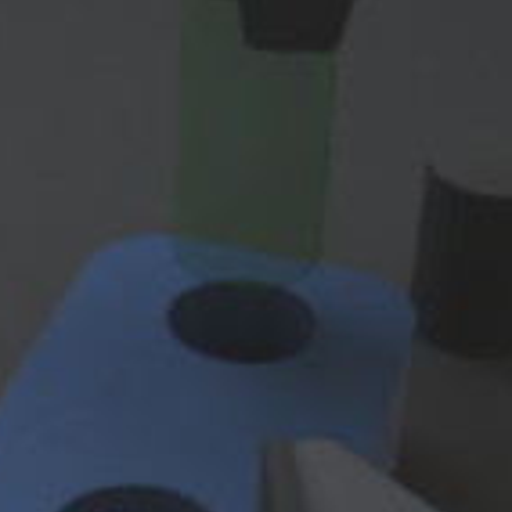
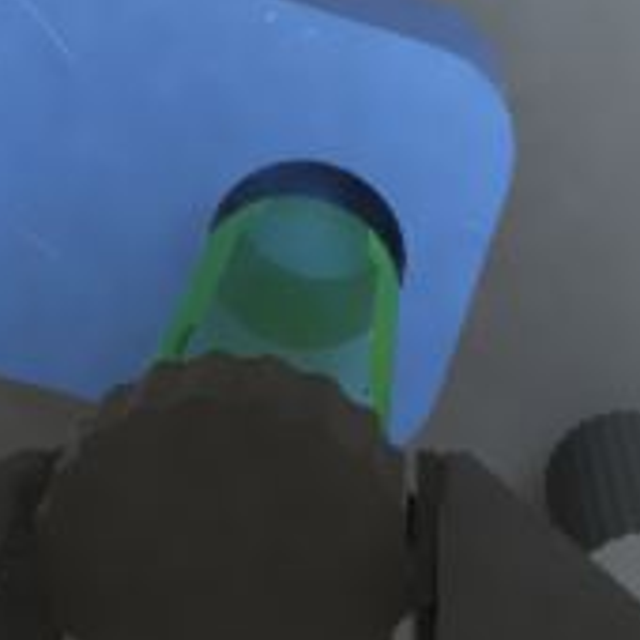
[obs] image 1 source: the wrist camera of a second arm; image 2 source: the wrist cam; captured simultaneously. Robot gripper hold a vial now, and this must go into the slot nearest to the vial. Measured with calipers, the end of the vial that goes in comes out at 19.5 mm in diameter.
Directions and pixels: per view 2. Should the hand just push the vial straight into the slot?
Yes. It's lined up and straight, so guide it straight in.
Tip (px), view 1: (245, 254)
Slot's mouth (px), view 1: (242, 320)
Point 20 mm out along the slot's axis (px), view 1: (252, 190)
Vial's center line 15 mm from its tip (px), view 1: (252, 154)
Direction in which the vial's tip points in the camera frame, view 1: [0.00, 0.81, 0.58]
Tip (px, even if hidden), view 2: (297, 291)
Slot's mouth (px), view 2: (305, 258)
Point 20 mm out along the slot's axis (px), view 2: (285, 335)
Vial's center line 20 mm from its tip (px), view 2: (274, 381)
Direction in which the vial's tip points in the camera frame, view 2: [0.01, -0.45, 0.89]
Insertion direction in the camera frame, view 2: [0.01, -0.45, 0.89]
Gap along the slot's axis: 10.1 mm
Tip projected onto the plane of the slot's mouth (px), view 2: (307, 255)
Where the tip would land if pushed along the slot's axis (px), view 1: (240, 319)
